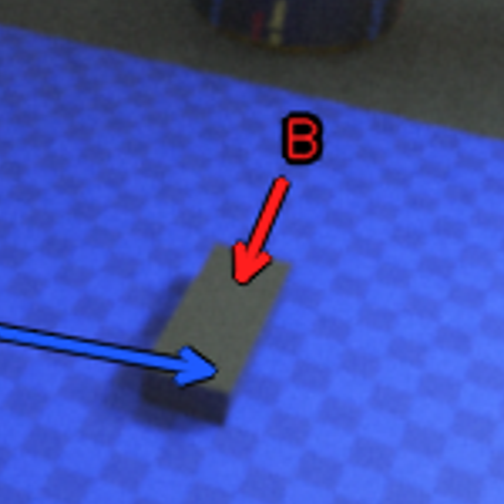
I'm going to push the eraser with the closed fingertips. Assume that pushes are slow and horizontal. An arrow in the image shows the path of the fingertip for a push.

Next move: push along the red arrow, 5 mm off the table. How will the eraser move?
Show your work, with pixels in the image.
The push goes from (282, 182) to (241, 277).
In the image, it goes mostly down.
The center of mass is at (219, 329).
The push's line passes through the center of mass.
Pushing down, through the center of mass, slides it with almost no turn.
Answer: It slides along with almost no turn.
